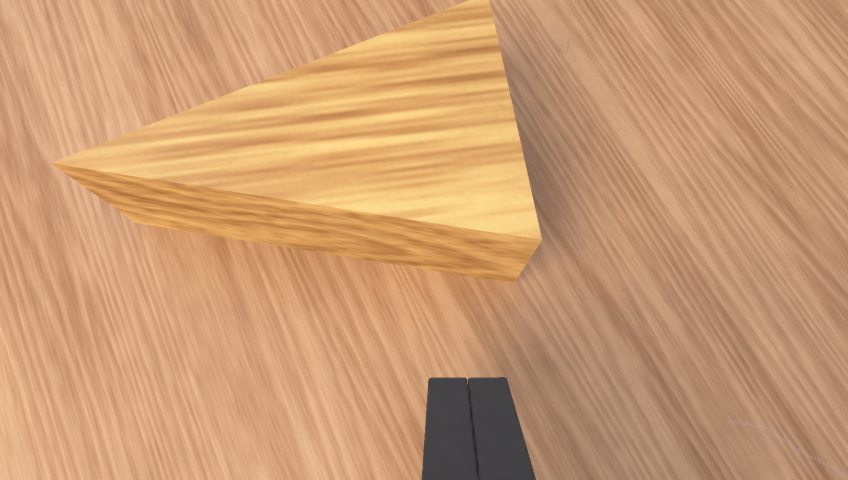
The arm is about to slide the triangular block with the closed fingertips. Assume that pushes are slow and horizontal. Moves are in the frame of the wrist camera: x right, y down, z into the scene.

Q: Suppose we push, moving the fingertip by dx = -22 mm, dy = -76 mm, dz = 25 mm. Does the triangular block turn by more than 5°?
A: Yes.
